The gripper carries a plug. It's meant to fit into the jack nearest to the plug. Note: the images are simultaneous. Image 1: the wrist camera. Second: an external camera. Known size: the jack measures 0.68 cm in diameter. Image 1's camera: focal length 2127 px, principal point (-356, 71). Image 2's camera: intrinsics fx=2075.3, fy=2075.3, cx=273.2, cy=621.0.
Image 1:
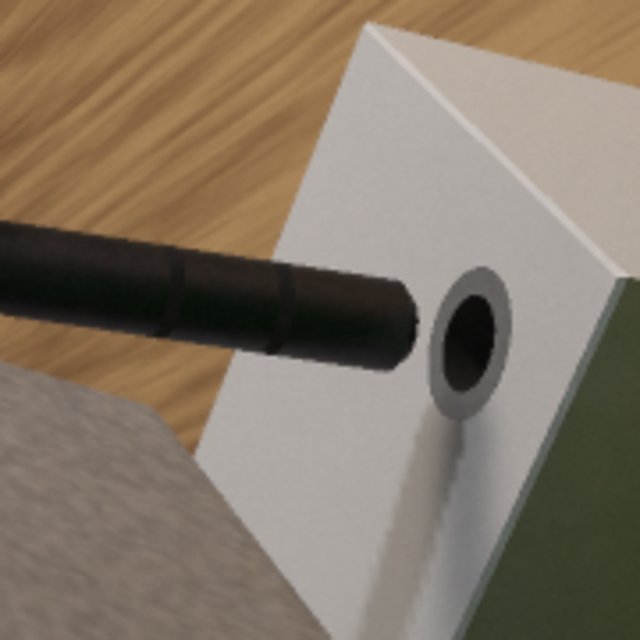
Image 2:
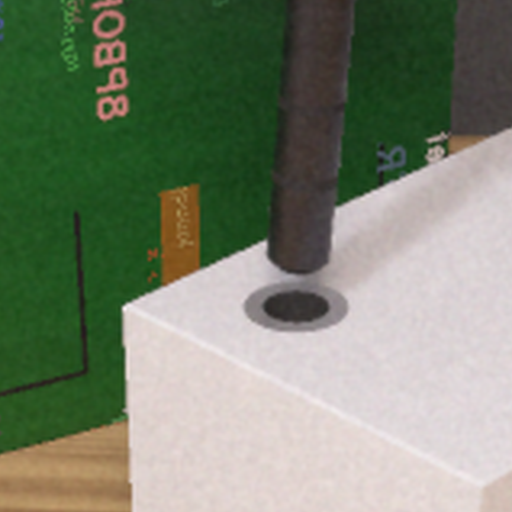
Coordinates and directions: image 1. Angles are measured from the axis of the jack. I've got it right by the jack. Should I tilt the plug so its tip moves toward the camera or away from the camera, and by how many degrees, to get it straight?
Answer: Tip away from the camera, 3°
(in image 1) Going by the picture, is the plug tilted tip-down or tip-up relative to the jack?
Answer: tip-up
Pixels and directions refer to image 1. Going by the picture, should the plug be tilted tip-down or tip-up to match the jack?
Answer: tip-down
